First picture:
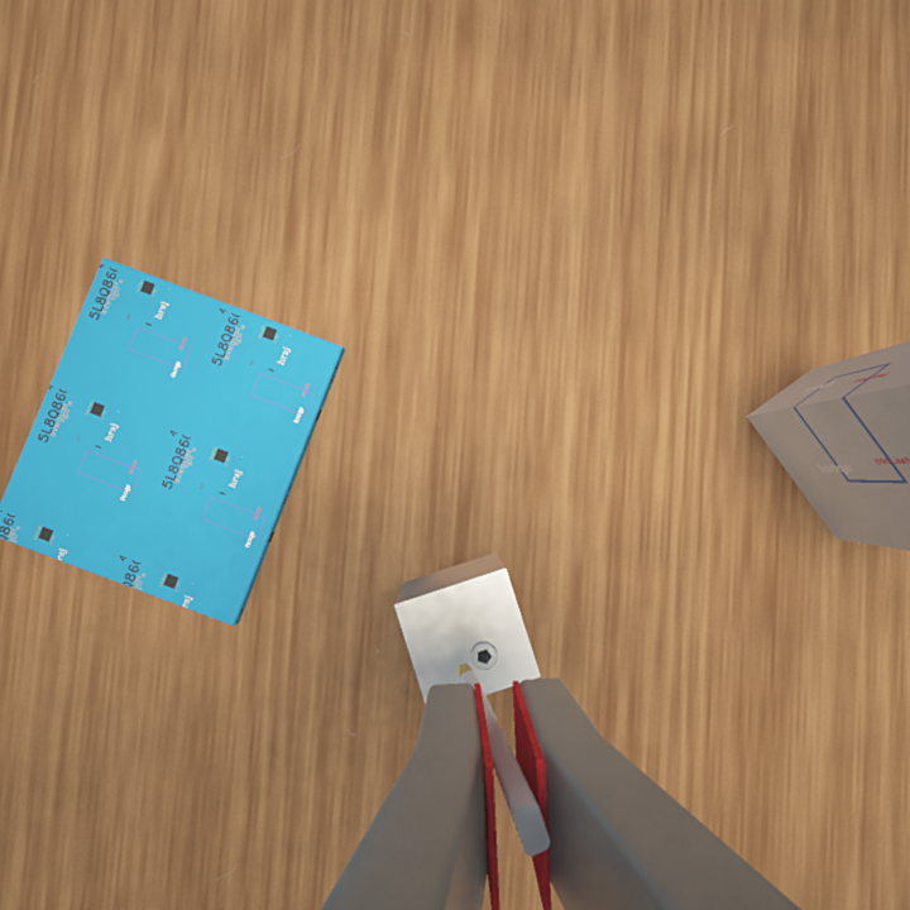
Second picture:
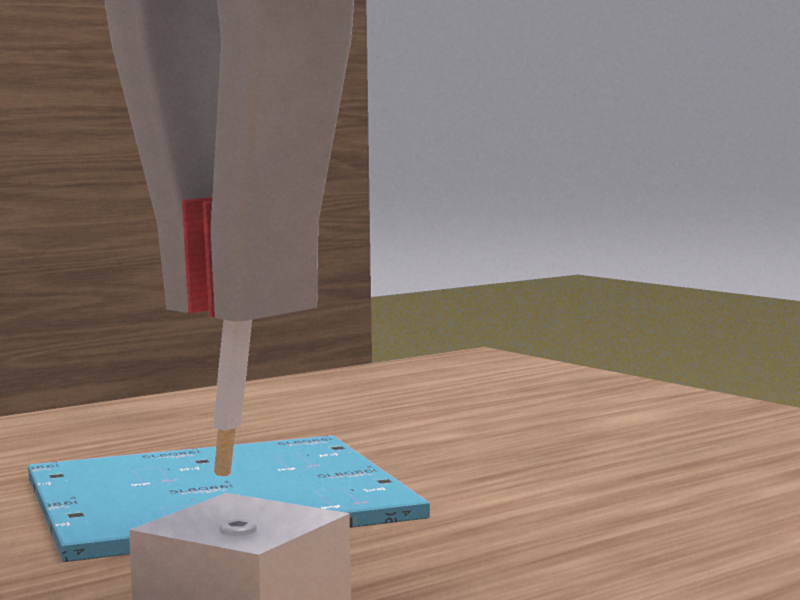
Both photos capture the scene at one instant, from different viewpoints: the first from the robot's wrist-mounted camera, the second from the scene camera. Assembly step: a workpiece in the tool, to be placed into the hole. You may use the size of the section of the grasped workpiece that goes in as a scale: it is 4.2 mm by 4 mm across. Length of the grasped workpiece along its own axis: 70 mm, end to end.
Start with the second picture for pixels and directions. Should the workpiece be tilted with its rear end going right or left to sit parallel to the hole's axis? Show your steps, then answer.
Leading end at (222, 474)
30 mm back along its center line: (234, 352)
If it were straight, that would be at (218, 351)
The difference has a component of 15.9 px right
At about 4.24 px/mm, that's 15.9 / 4.24 = 3.8 mm
Its rear end leans asin(3.8 / 30) = 7° that way, so its leading end points left
So: Left
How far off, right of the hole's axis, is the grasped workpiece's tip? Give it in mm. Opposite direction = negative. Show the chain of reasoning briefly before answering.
Leading end at (222, 474), hole at (237, 523)
Gap along the axis ≈ 10.8 mm
Pushed straight in, it lands at (223, 517)
Its miss has a component of 14.3 px left
Scale that way ≈ 4.2 px/mm
Offset = 14.3 / 4.2 = 3.4 mm
So: -3.4
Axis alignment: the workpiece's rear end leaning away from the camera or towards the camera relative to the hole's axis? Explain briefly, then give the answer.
Leading end at (222, 474)
30 mm back along its center line: (234, 352)
If it were straight, that would be at (218, 351)
The difference has a component of 1.1 px towards the camera
At about 0.7 px/mm, that's 1.1 / 0.7 = 1.6 mm
Its rear end leans asin(1.6 / 30) = 3° that way, so its leading end points away from the camera
So: Towards
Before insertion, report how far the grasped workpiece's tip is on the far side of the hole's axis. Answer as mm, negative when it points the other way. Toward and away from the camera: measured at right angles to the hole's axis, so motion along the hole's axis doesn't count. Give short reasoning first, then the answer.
The second picture: leading end at (222, 474), hole at (237, 523)
The first picture: leading end at (464, 669), hole at (484, 656)
Let g be the gap along the axis, d the offset away from the second picture's camera, and s the offset to the right in the second picture
s ≈ -3.4 mm
In the second picture it looks 12.0 mm out along the axis: 0.96 g + 0.29 d = 12.0
In the first picture it looks 2.4 mm out along the axis: 0.37 g - 0.65 d - 0.66 s = 2.4
Solving: g = 10.7 mm, d = 5.9 mm
So: +5.9
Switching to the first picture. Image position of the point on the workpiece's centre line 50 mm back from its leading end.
(501, 757)
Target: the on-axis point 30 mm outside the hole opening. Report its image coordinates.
(493, 702)
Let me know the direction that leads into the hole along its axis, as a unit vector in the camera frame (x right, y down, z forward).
[-0.01, 0.04, 1.00]
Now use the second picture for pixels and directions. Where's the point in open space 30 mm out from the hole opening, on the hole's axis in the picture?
(234, 400)
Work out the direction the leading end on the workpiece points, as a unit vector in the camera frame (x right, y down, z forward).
[-0.12, 0.98, 0.16]
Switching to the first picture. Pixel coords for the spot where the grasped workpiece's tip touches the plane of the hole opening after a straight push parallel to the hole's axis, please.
(463, 655)
